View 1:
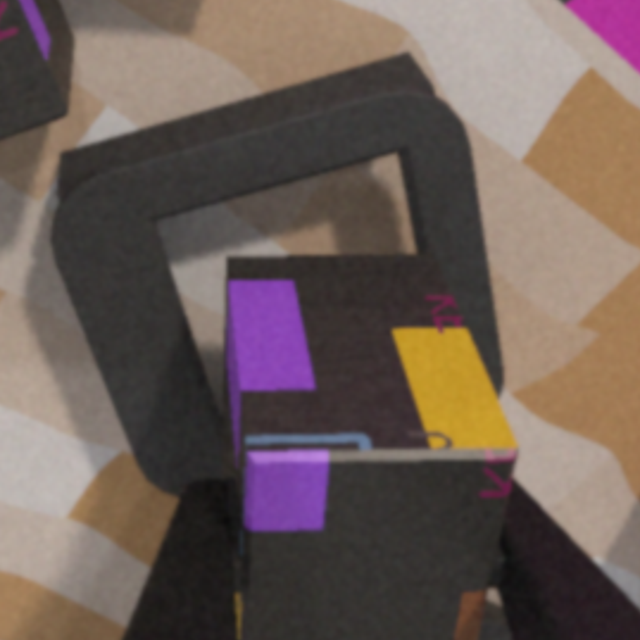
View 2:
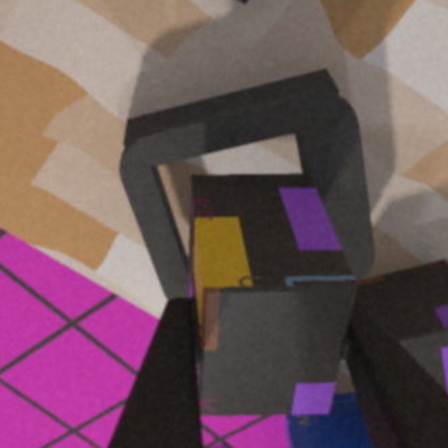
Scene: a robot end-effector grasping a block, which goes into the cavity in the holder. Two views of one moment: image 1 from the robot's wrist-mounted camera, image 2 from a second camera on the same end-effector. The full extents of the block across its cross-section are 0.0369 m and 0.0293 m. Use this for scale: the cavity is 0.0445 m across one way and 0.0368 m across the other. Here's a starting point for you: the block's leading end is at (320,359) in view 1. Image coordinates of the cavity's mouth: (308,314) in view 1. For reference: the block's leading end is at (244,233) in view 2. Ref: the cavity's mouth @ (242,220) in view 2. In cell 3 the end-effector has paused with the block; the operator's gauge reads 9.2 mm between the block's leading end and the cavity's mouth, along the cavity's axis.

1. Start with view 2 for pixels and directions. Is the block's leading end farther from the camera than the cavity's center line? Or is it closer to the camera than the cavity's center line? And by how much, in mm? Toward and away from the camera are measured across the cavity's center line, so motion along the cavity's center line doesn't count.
2 mm closer
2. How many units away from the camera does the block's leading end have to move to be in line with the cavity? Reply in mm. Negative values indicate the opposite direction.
2
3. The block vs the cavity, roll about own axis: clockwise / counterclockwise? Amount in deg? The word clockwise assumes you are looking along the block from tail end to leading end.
16 deg clockwise
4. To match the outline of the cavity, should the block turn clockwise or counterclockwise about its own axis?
Counterclockwise
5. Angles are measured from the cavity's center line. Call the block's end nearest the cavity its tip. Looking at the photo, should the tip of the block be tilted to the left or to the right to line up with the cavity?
To the right.
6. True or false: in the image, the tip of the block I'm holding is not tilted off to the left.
False
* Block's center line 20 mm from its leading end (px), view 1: (339,444)
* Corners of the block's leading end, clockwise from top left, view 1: (231,257), (426,255), (399,449), (225,452)
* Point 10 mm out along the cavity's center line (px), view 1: (318,350)
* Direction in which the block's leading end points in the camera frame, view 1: [-0.03, -0.54, 0.84]
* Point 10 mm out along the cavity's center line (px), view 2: (246,241)
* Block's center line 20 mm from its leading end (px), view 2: (255,281)
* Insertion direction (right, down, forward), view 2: [0.01, -0.55, 0.84]
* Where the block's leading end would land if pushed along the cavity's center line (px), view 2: (241,213)
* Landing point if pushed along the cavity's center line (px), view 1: (310,326)
